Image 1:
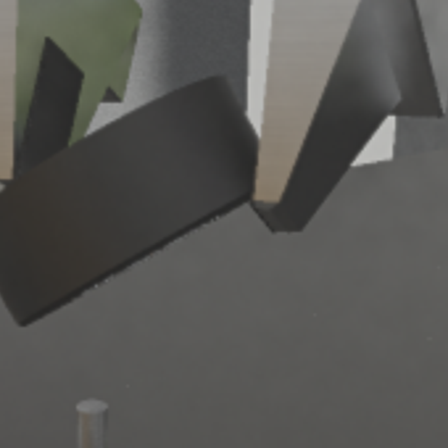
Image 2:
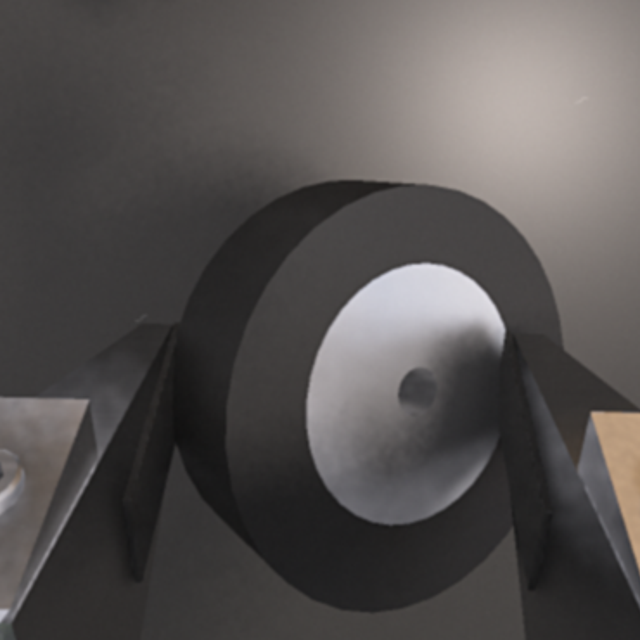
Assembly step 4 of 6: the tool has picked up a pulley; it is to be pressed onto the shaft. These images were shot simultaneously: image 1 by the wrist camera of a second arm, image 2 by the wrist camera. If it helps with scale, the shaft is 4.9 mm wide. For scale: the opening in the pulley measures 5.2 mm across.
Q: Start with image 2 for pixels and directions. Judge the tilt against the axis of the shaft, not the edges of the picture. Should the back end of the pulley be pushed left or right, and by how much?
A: Left, 32°
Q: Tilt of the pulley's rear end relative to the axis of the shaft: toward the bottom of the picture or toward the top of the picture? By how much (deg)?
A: up, 1°
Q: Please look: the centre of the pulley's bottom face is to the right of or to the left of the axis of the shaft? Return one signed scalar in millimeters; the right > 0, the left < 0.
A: -6.2
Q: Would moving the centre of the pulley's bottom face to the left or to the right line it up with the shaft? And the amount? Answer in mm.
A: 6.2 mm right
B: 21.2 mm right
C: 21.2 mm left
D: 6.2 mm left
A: A
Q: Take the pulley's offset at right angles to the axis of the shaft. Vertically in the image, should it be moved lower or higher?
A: Higher
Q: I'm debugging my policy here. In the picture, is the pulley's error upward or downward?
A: Downward
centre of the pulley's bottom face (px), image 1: (149, 256)
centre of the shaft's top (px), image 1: (91, 404)
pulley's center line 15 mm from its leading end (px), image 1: (99, 165)
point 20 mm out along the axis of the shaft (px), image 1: (87, 277)
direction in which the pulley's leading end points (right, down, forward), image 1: [0.48, 0.86, 0.19]
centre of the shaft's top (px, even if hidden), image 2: (382, 263)
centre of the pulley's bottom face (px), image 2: (339, 358)
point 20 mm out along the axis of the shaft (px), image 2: (388, 289)
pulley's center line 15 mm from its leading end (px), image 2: (410, 388)
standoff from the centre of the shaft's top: 22.0 mm
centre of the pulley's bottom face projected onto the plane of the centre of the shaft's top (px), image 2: (341, 317)
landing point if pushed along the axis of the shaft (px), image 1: (149, 393)
